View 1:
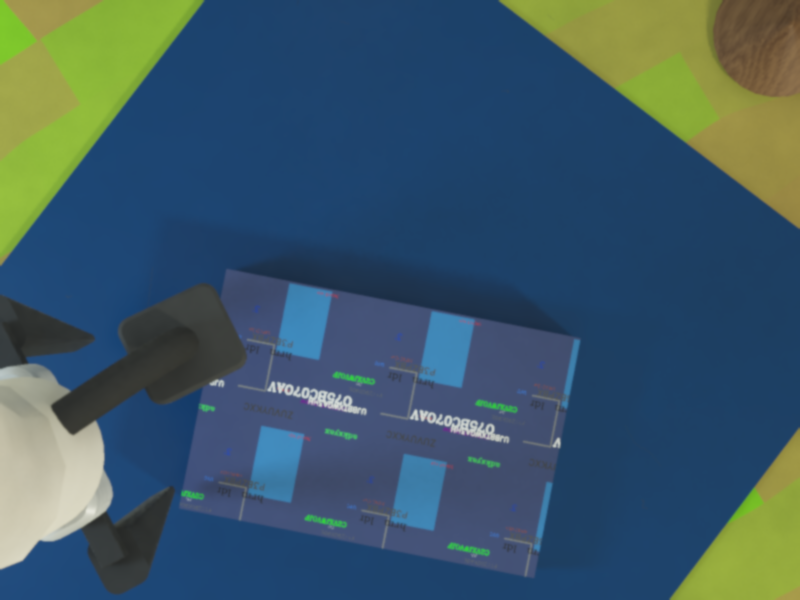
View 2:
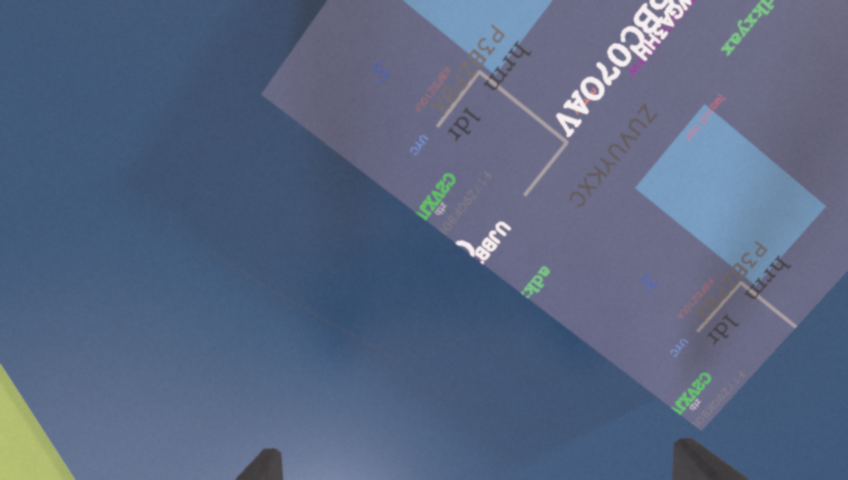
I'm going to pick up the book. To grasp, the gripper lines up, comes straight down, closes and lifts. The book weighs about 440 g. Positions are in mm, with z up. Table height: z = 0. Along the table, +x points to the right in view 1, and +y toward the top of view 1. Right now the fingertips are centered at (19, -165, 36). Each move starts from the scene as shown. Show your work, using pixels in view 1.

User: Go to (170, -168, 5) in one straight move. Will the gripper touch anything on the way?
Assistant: Path of the gripper's tip: (123, 418) to (408, 417)
Height above the table: 36 mm to 5 mm
After 73 mm, a finger hits the book at (291, 493).
Answer: Yes.

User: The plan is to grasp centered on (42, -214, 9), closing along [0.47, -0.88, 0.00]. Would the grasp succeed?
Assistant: Open fingertips: (141, 432) and (213, 570)
Their height above the table: 9 mm
Way in: clear.
The fingers overlap it by 12 mm from their tips.
They only catch its edge, so the first finger pushes it aside.
Answer: No.

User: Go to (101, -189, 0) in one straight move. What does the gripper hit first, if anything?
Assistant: Path of the gripper's tip: (123, 418) to (286, 454)
Height above the table: 36 mm to 0 mm
After 39 mm, a finger hits the book at (222, 509).
Answer: The book
